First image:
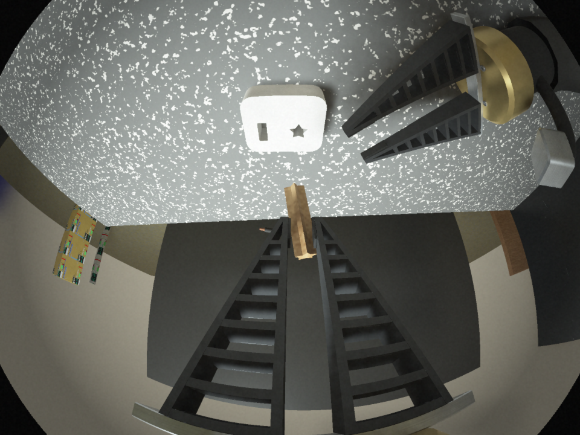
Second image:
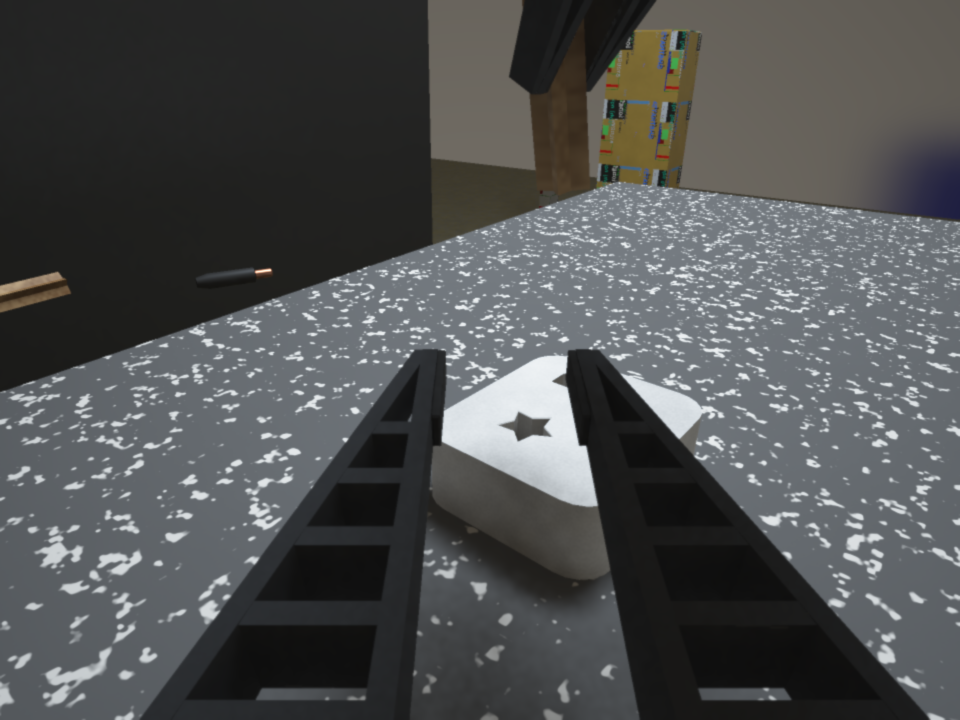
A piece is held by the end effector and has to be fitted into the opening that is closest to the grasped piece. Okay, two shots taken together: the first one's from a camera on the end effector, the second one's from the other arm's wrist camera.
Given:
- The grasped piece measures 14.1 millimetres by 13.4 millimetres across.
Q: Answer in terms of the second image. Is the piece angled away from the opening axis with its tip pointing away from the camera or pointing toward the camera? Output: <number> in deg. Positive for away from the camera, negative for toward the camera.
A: 5
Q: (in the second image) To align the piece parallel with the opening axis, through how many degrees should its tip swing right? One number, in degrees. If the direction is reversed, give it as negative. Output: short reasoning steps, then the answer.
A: Tip at x=565, y=187
20 mm back along its center line: x=560, y=106
If it were straight, that would be at x=571, y=105
The difference has a component of 10.6 px left
At about 4.07 px/mm, that's 10.6 / 4.07 = 2.6 mm
Its back end leans asin(2.6 / 20) = 7° that way, so its tip points right
Final answer: -7
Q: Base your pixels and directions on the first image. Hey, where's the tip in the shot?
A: x=294, y=188
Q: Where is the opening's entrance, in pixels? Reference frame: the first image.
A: x=298, y=131
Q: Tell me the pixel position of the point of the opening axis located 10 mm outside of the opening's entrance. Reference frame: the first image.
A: x=298, y=138
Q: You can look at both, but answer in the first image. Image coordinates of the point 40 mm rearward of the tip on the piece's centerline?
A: x=303, y=241
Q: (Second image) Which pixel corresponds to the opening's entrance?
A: x=527, y=425
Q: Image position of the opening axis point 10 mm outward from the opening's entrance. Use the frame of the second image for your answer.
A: x=528, y=398
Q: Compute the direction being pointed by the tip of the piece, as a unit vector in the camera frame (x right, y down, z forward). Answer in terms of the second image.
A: [0.13, 0.86, 0.50]
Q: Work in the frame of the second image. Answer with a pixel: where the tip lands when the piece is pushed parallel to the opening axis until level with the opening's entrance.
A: x=548, y=424
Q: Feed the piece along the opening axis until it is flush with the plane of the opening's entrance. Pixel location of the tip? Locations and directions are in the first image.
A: x=293, y=127
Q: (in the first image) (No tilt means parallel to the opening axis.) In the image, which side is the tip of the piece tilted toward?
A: Left
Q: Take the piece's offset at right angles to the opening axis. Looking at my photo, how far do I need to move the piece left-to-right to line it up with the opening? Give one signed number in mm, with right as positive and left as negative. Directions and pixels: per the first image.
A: +4.6 mm
